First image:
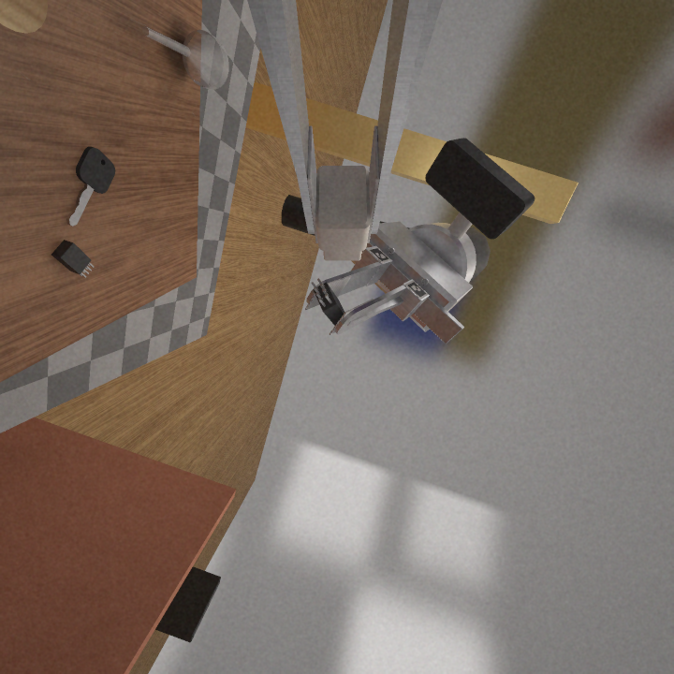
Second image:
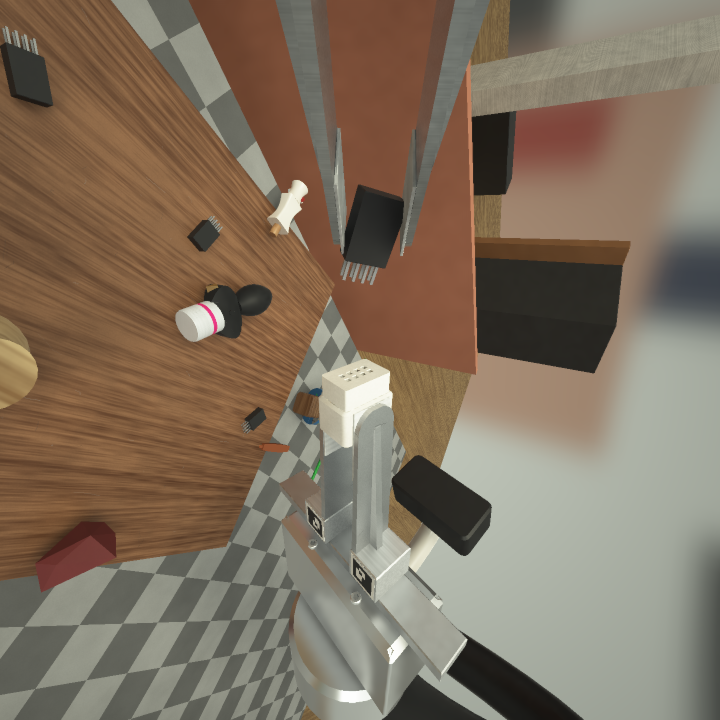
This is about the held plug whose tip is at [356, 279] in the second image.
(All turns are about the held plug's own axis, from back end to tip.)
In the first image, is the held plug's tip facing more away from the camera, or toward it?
toward

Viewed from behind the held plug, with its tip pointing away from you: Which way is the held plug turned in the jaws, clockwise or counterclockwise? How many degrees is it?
18 degrees counterclockwise

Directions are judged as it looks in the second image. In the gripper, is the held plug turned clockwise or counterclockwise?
counterclockwise

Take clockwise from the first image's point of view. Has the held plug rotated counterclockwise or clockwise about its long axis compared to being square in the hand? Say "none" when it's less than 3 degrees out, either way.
clockwise
